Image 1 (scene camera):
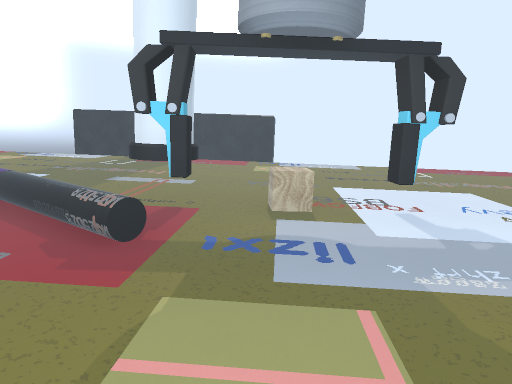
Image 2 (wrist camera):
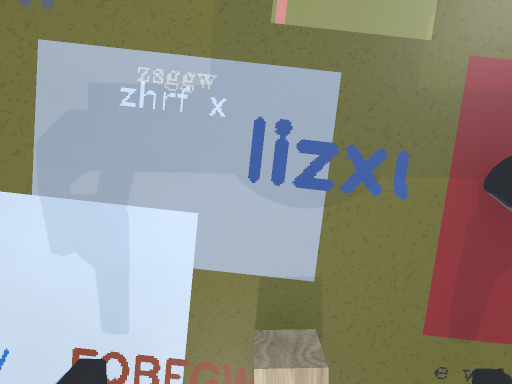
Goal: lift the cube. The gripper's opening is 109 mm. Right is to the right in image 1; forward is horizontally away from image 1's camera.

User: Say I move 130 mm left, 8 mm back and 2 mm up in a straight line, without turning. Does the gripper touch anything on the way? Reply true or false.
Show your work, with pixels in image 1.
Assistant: Path of the gripper's tip: [291, 179] to [39, 168]
Height above the table: 15 mm to 18 mm
After 45 mm, a finger hits the cube at [313, 171].
Answer: true
